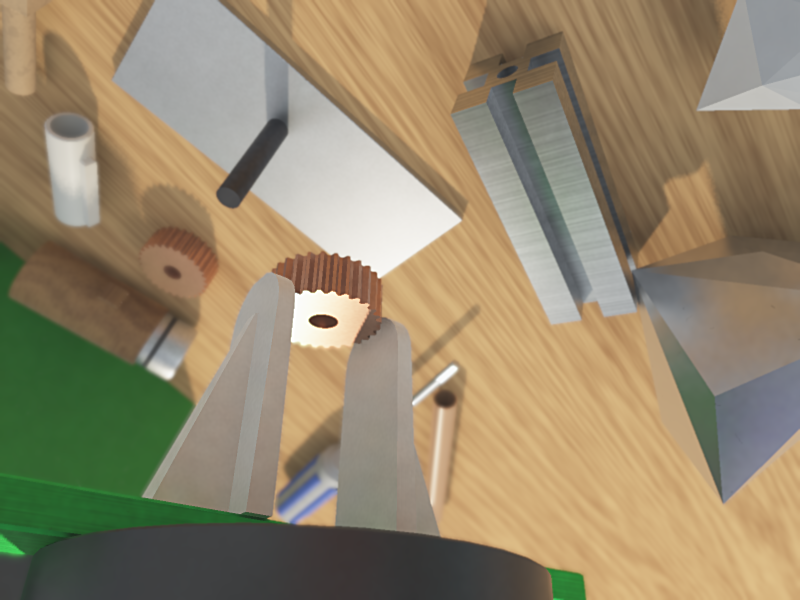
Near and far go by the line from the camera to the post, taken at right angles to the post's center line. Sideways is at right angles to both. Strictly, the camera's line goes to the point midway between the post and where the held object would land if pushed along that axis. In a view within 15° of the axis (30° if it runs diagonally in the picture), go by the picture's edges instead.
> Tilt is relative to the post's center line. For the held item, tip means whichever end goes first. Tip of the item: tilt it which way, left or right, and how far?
18° to the right

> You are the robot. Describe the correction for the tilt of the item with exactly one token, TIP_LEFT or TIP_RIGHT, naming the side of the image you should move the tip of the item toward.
TIP_RIGHT

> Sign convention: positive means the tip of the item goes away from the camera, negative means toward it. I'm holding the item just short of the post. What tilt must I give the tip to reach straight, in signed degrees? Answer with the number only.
4

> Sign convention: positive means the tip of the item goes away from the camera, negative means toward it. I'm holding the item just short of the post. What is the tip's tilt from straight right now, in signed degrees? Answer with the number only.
-4

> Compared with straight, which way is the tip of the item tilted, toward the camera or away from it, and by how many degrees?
Toward the camera, 4°

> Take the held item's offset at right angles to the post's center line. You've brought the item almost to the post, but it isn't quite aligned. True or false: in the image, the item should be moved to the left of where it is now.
True

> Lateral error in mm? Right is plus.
25.7 mm
